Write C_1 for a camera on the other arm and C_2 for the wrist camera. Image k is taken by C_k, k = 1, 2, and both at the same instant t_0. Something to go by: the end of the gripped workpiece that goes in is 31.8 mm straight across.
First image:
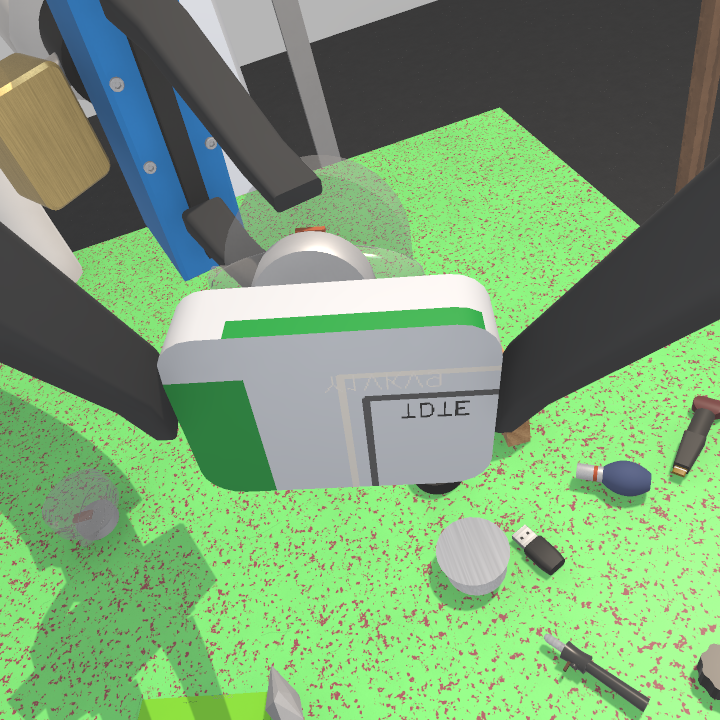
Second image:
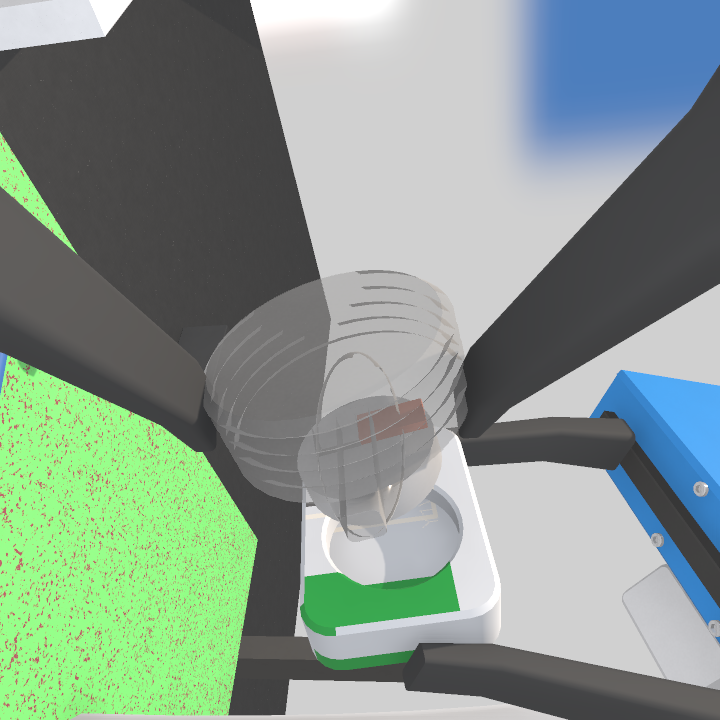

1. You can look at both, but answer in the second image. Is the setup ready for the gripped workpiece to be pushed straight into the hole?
Not yet. Swing the gripped workpiece's back end 9 degrees right, pivoting on its leading end. Move the gripped workpiece 2 mm right and 2 mm to the far side. Then slide it straight in.
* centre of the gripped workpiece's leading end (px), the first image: [312, 306]
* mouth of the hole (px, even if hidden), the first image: [315, 365]
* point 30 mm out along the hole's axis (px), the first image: [322, 283]
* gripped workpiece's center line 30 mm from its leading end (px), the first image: [321, 254]
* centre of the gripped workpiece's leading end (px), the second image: [376, 472]
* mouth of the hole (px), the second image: [391, 527]
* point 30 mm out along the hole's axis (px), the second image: [377, 441]
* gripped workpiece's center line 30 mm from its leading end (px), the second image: [336, 373]
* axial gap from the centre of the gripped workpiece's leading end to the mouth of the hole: 23 mm
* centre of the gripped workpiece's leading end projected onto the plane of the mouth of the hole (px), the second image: [386, 535]
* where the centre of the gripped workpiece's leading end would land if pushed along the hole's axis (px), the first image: [306, 370]
